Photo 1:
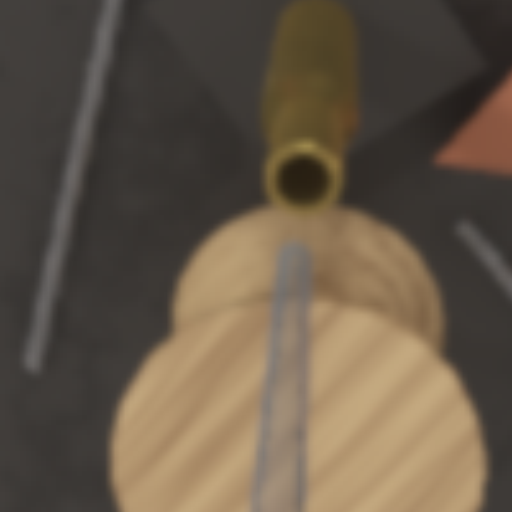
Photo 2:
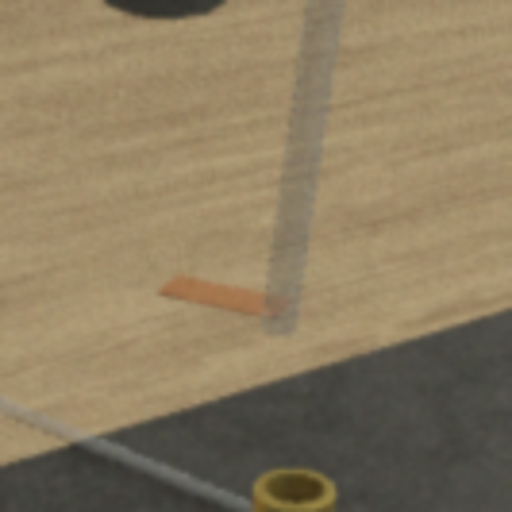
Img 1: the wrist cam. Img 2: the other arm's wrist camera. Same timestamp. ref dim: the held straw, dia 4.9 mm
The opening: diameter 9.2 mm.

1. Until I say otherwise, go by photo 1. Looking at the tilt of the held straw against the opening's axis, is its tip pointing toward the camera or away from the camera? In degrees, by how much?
Away, 5.2°

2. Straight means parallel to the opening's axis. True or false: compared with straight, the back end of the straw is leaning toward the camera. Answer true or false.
true

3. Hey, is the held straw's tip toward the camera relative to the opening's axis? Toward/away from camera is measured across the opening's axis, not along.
No

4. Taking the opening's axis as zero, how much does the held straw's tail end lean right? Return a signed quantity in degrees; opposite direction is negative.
+0.5
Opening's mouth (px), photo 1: (303, 181)
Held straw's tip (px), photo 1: (294, 257)
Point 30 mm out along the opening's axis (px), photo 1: (297, 243)
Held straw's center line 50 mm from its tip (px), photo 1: (287, 371)
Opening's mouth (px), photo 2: (294, 487)
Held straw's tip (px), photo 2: (277, 328)
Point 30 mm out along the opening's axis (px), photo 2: (306, 299)
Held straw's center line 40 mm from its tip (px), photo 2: (317, 56)
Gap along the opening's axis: 24.4 mm
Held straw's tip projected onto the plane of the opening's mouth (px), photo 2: (269, 479)
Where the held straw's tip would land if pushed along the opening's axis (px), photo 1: (299, 206)
